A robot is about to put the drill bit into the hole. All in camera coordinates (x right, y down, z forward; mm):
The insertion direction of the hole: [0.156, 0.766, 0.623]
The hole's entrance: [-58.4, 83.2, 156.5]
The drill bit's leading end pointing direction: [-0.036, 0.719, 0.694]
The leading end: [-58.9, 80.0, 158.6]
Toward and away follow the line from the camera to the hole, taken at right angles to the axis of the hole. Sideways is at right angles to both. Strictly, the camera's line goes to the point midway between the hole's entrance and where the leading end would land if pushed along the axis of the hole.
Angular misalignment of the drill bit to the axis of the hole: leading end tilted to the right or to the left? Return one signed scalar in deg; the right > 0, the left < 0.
-3
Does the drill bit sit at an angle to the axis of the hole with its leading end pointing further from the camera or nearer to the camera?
further
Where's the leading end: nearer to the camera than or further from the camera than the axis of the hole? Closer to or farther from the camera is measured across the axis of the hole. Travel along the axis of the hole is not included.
further
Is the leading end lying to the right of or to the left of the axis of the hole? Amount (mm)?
right, 3 mm
